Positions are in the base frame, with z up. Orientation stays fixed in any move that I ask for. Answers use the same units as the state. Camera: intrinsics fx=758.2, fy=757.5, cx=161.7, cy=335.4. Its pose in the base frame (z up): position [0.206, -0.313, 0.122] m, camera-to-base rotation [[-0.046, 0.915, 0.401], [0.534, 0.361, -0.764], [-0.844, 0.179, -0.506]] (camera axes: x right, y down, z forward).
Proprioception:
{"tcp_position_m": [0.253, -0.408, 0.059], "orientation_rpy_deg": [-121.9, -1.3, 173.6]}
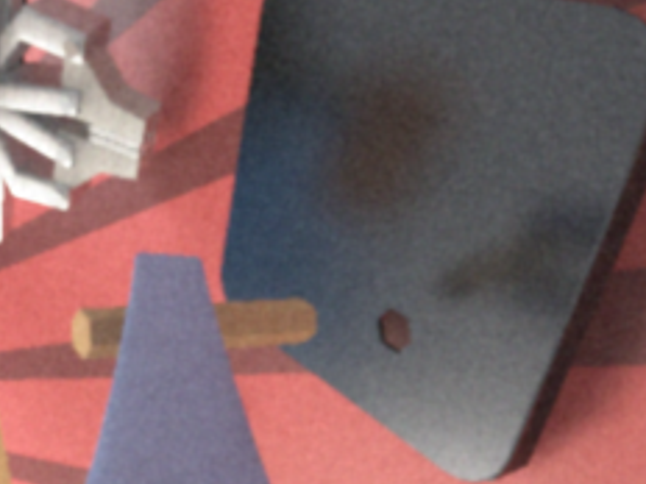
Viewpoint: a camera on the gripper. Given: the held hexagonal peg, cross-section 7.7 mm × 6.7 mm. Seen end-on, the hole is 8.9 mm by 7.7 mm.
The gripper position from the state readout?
[0.253, -0.408, 0.059]
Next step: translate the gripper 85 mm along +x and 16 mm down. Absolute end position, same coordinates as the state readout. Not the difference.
[0.338, -0.408, 0.043]
